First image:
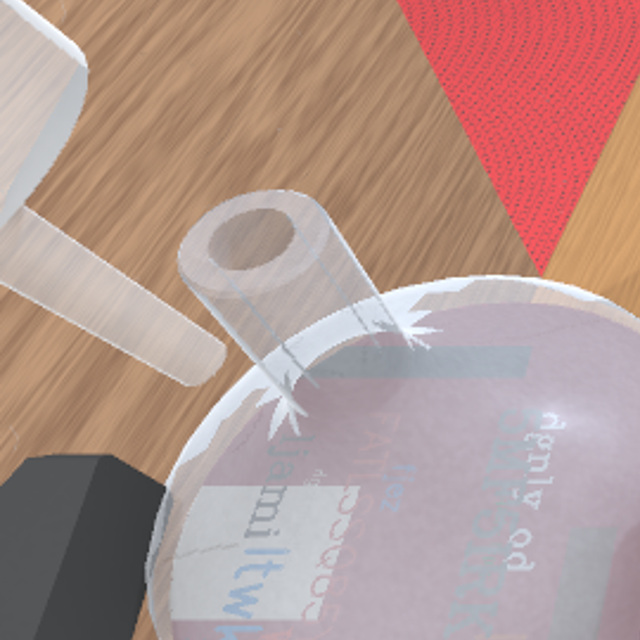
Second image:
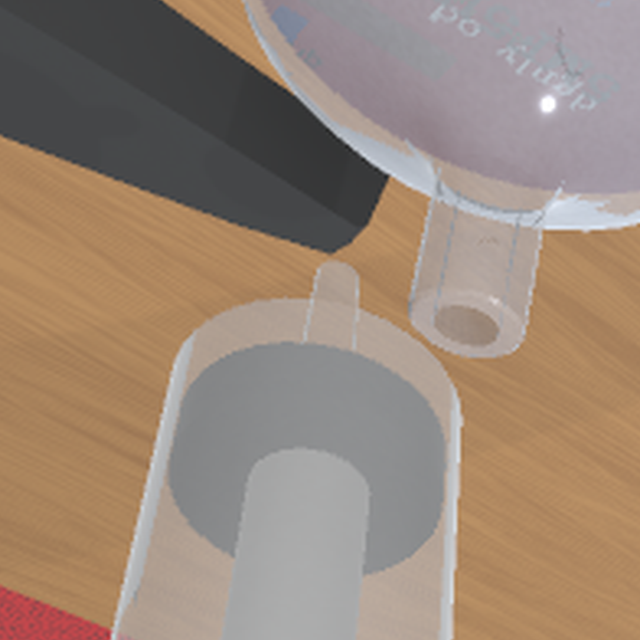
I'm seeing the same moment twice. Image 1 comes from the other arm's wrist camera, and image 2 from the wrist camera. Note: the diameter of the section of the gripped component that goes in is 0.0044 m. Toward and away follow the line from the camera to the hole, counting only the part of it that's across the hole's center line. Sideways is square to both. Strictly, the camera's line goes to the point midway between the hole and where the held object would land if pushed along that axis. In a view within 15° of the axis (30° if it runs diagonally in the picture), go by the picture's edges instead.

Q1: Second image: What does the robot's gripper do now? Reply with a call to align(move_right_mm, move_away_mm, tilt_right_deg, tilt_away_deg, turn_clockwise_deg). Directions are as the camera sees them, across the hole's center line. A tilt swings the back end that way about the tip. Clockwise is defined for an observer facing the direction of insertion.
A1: align(11.3, 2.9, -4, 18, 0)
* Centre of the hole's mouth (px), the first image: (251, 238)
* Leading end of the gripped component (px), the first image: (204, 363)
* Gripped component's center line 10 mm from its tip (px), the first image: (61, 275)
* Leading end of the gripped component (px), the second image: (338, 277)
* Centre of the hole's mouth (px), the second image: (466, 326)
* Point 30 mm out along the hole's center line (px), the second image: (412, 606)
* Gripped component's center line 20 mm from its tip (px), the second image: (318, 422)
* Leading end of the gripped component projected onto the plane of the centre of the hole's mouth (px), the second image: (339, 271)
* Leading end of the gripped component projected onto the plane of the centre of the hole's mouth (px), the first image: (209, 369)
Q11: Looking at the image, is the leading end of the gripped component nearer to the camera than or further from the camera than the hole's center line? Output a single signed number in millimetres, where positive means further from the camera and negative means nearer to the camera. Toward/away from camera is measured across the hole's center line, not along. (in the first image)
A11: -9.0
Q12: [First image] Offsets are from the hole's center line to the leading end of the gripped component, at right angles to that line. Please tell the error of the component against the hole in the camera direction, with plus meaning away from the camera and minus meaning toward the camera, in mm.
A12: -9.0 mm
